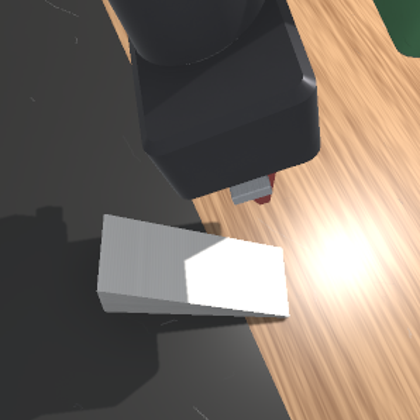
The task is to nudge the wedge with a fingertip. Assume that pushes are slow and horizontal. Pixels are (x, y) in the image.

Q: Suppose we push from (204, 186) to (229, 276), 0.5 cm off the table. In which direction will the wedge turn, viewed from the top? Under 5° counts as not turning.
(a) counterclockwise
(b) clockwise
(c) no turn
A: b
